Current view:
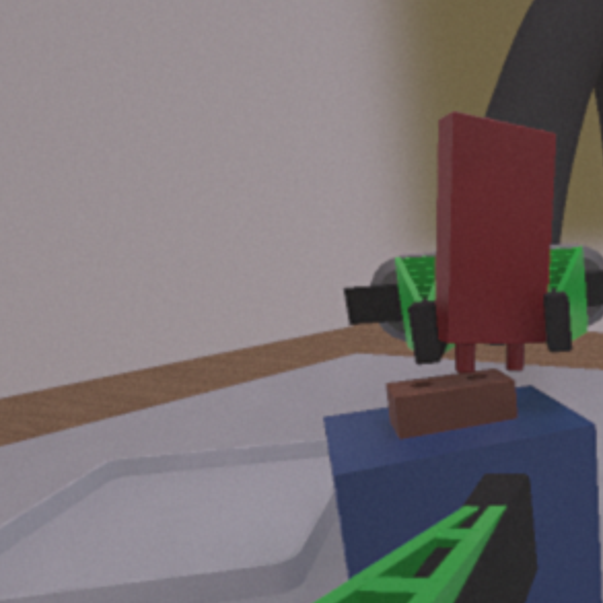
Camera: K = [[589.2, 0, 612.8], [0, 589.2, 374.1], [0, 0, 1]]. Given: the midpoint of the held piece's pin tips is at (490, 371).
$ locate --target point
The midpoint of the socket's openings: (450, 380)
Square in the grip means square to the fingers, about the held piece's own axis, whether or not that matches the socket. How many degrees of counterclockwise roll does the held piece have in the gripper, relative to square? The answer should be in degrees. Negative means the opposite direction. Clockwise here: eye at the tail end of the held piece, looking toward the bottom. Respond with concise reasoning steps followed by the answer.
Across its bottom, its midline runs from (455, 372) to (522, 370)
Square in the fingers, that would run from (453, 370) to (526, 372)
So it's rolled about 24° counterclockwise
Answer: 24
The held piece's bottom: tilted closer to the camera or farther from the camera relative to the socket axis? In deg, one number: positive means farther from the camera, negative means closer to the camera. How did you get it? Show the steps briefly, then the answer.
If it were straight, the held piece would be seen about 77° from end-on
It's seen about 81° from end-on
Its tail end leans 81 - 77 = 4° farther from the camera, so its bottom points closer to the camera
Answer: -4
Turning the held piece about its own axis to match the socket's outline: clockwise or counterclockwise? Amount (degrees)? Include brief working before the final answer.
Across its bottom, its midline runs from (455, 372) to (522, 370)
Matched to the socket, that would run from (454, 371) to (524, 370)
So it's rolled about 6° counterclockwise
Answer: clockwise, 6 degrees
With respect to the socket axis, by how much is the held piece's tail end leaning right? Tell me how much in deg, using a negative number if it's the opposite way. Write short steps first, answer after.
Bottom at (490, 371)
50 mm back along its center line: (495, 211)
If it were straight, that would be at (477, 209)
The difference has a component of 18.6 px right
At about 3.35 px/mm, that's 18.6 / 3.35 = 5.6 mm
Its tail end leans asin(5.6 / 50) = 6° that way, so its bottom points left
Answer: 6
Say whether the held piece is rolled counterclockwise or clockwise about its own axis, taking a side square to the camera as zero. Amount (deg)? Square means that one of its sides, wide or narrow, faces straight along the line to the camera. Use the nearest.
counterclockwise, 23 degrees
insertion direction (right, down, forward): [0.03, 0.97, 0.24]
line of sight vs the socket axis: 76 degrees
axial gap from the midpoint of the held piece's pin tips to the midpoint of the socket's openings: 1.5 mm
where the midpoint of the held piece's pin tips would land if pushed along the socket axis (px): (490, 376)
